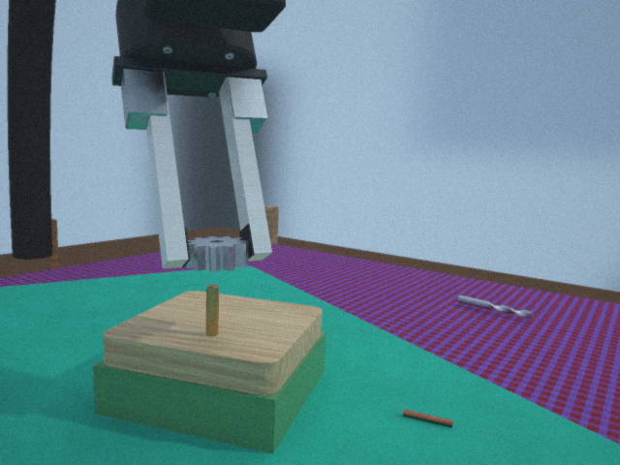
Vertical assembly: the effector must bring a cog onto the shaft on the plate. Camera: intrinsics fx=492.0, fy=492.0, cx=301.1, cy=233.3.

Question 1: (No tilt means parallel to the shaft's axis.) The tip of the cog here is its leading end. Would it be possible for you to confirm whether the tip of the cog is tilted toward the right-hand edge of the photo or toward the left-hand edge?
It is tilted toward the right-hand edge.
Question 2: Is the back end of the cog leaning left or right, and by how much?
Left, 2°
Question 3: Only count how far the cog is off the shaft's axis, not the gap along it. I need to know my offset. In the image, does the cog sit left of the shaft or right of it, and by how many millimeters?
Right of it, 2.2 mm
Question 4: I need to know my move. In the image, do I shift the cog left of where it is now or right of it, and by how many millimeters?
Left of it, 2.2 mm
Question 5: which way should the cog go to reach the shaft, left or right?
left
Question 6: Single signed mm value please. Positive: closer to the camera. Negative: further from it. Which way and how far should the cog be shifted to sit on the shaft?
-3.4
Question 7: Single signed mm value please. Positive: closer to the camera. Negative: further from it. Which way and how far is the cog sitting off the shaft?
3.4
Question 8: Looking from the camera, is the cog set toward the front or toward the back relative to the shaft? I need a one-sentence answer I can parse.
It is set toward the front.
